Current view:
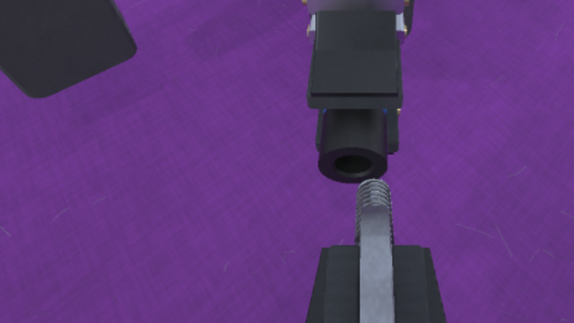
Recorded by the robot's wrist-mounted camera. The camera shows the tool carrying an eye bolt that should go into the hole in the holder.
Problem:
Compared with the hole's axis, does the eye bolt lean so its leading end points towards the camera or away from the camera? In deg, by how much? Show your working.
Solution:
If it were straight, the eye bolt would be seen about 64° from end-on
It's seen about 42° from end-on
Its back end leans 64 - 42 = 22° towards the camera, so its leading end points away from the camera
Answer: 22° away
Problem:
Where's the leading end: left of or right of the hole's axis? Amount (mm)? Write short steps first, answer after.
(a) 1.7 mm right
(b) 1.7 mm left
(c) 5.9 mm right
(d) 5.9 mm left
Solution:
Leading end at (373, 191), hole at (352, 166)
Gap along the axis ≈ 2.5 mm
Pushed straight in, it lands at (373, 182)
Its miss has a component of 20.8 px right
Scale that way ≈ 3.52 px/mm
Offset = 20.8 / 3.52 = 5.9 mm
Answer: c
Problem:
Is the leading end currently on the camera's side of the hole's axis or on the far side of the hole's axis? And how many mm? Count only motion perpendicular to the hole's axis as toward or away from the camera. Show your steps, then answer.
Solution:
Leading end at (373, 191), hole at (352, 166)
Gap along the axis ≈ 2.5 mm
Pushed straight in, it lands at (373, 182)
Its miss has a component of 16.1 px away from the camera
Scale that way ≈ 1.8 px/mm
Offset = 16.1 / 1.8 = 8.9 mm
Answer: 8.9 mm to the far side
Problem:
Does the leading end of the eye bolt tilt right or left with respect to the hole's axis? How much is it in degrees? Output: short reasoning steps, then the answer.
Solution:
Leading end at (373, 191)
30 mm back along its center line: (375, 294)
If it were straight, that would be at (373, 321)
The difference has a component of 0.9 px right
At about 4.46 px/mm, that's 0.9 / 4.46 = 0.2 mm
Its back end leans asin(0.2 / 30) = 0° that way
Answer: 0°
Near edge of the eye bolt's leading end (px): (373, 177)
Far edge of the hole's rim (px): (353, 176)
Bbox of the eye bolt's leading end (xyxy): [356, 177, 390, 205]
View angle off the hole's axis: 61°
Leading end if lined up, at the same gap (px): (352, 175)
